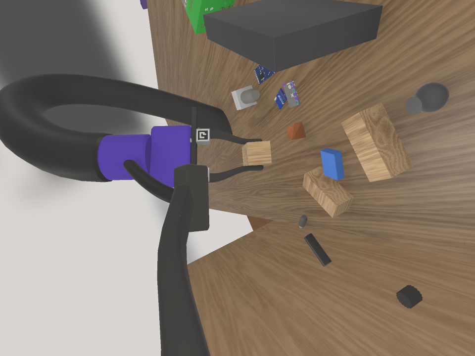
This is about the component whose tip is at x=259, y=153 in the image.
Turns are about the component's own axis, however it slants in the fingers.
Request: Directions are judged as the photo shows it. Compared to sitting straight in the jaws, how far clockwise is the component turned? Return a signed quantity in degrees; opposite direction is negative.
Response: -5

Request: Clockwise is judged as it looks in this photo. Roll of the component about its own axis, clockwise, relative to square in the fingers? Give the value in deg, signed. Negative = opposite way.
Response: -5

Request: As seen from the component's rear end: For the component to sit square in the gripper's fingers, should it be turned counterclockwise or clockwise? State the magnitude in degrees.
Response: Counterclockwise, 5°

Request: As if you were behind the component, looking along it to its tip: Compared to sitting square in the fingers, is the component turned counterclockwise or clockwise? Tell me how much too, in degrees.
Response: Clockwise, 5°
